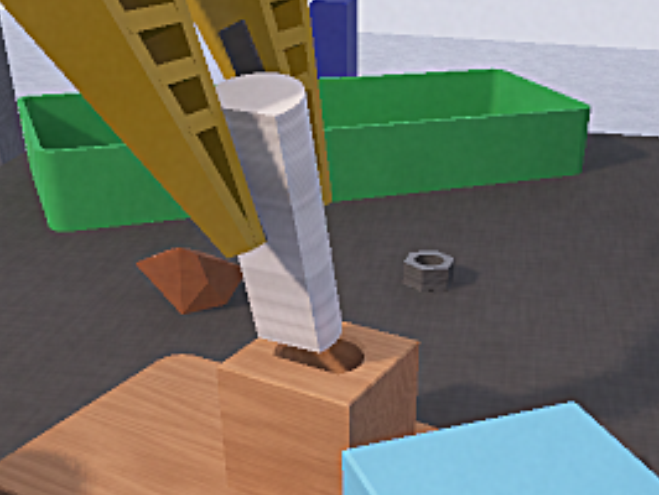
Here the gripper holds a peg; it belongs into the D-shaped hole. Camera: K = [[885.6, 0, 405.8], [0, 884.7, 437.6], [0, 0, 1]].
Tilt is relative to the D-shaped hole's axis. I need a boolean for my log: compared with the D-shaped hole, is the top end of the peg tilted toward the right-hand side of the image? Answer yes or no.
no
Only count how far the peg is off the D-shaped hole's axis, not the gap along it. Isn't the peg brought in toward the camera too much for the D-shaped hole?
Yes
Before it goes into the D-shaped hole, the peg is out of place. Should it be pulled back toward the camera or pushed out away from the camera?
Pushed out
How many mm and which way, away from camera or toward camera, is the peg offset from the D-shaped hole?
2 mm toward the camera.
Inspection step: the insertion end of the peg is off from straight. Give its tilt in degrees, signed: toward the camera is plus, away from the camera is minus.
-12°
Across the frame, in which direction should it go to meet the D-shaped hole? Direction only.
right
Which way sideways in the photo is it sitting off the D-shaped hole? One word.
left
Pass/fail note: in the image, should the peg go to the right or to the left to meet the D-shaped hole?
To the right
